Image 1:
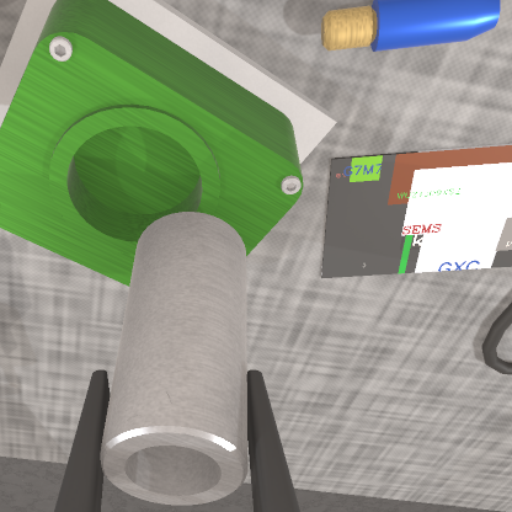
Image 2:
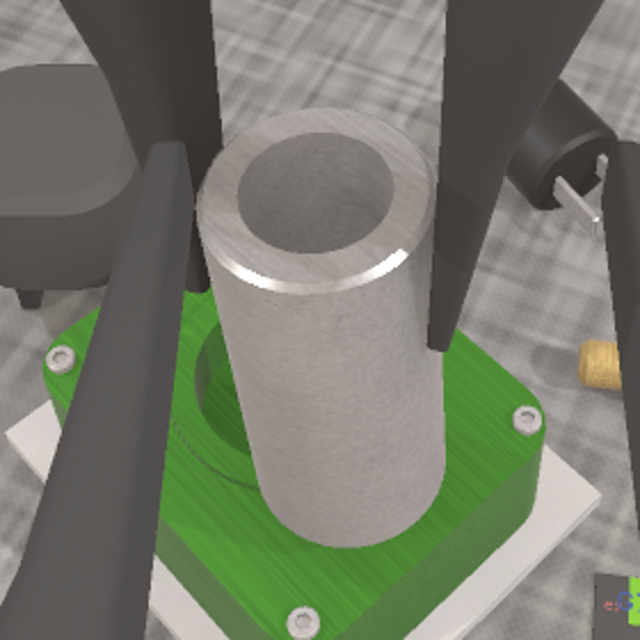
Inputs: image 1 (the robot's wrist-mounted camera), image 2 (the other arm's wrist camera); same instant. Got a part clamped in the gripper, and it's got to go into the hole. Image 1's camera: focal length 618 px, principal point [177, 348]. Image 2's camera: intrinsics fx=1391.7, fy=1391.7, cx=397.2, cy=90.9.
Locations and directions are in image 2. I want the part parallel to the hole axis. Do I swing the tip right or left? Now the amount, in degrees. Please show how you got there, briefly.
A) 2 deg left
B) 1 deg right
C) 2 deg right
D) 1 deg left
Tip at [351, 458]
50 mm back along its center line: [329, 294]
If it were straight, that would be at [342, 297]
The difference has a component of 12.7 px left
At about 6.56 px/mm, that's 12.7 / 6.56 = 1.9 mm
Its tail end leans asin(1.9 / 50) = 2° that way, so its tip points right
Final answer: A
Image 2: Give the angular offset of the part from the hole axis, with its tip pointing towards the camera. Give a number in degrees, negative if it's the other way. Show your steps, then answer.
Tip at [351, 458]
50 mm back along its center line: [329, 294]
If it were straight, that would be at [342, 297]
The difference has a component of 4.5 px farther from the camera
At about 5.44 px/mm, that's 4.5 / 5.44 = 0.8 mm
Its tail end leans asin(0.8 / 50) = 1° that way, so its tip points closer to the camera
Final answer: 1
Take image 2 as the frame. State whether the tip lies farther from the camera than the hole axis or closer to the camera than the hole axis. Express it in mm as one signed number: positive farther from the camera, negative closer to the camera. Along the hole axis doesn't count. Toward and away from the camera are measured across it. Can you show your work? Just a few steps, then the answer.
Image 2: tip at [351, 458], hole at [295, 371]
Image 1: tip at [191, 257], hole at [134, 188]
Let g be the gap along the axis, d the offset away from image 2's camera, and s the offset to the right in image 2
s ≈ 8.9 mm
In image 2 it looks -16.3 mm out along the axis: 0.53 g + 0.85 d - 0.03 s = -16.3
In image 1 it looks 17.7 mm out along the axis: 0.57 g - 0.71 d - 0.41 s = 17.7
Solving: g = 7.9 mm, d = -23.8 mm
Final answer: -23.8
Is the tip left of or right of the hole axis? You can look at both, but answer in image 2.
right
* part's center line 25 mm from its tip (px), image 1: [186, 315]
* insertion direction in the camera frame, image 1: [0.03, -0.75, 0.66]
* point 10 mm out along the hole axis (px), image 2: [293, 342]
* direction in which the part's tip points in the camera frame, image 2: [0.04, 0.69, 0.72]
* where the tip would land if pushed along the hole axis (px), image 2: [352, 478]
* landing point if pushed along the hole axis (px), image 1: [191, 241]
